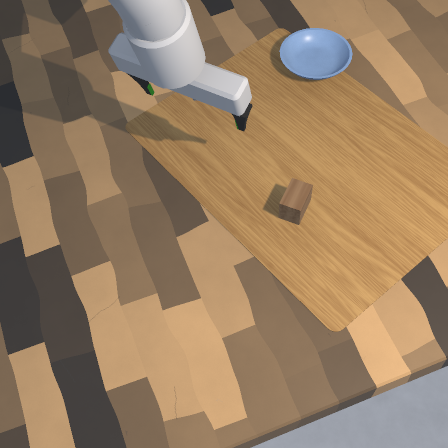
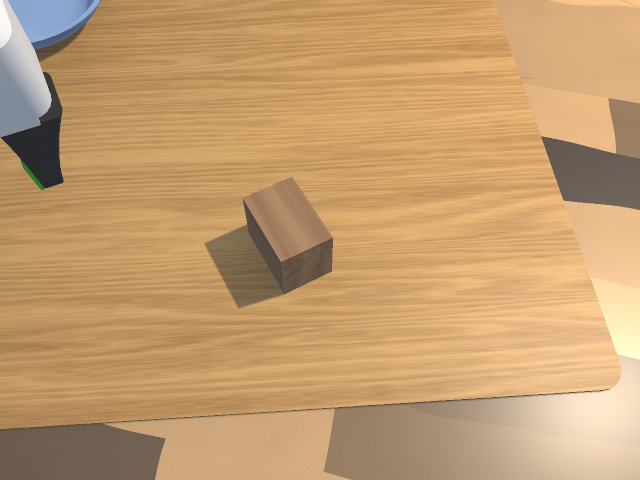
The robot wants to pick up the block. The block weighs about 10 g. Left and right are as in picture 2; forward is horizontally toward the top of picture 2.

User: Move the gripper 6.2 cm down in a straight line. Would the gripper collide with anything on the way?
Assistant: Yes.
